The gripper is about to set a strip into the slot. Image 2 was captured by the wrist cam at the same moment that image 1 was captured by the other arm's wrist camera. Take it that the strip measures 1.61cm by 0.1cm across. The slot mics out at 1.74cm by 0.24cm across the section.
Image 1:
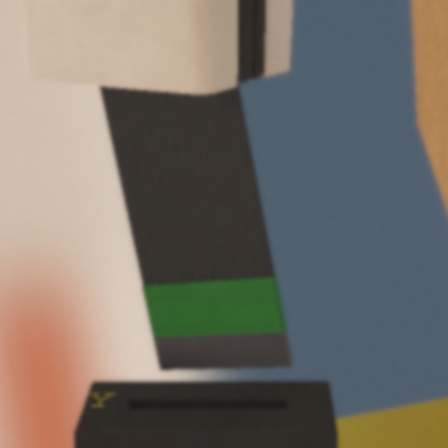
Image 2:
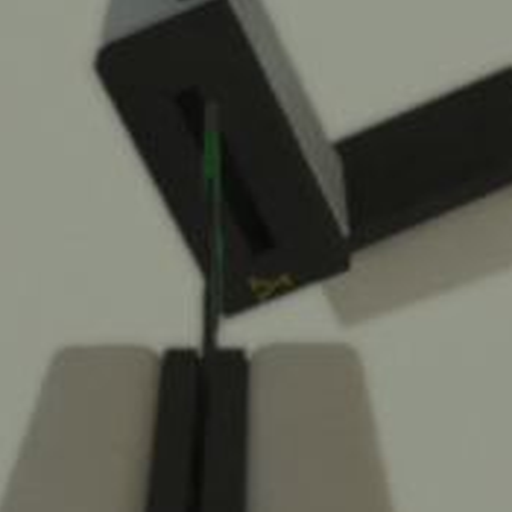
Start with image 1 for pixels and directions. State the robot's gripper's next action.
Tilt the strip's back end 10.6 deg right and 4.7 deg towards the camera, pivoting on its tip. Twist it 23.8 deg counterclockwise, as seen from its back end. Shift the strip 1.9 mm left. Then guide it straight in.
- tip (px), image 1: (224, 367)
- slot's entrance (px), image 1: (208, 403)
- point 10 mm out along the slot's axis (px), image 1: (207, 318)
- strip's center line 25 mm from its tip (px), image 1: (179, 146)
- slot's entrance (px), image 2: (224, 173)
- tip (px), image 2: (214, 178)
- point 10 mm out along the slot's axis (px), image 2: (222, 227)
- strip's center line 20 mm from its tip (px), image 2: (210, 343)
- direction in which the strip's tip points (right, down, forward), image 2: [-0.03, -0.48, 0.88]
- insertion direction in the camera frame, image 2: [-0.02, -0.29, 0.96]
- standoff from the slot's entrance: 4.3 mm
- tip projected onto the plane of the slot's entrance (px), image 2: (215, 156)
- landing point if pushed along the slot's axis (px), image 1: (225, 402)
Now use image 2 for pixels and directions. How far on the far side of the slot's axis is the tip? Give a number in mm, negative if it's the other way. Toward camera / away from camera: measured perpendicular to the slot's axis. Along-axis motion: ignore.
-1.6
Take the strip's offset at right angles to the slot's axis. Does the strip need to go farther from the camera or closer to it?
Farther from the camera, by 1.6 mm.
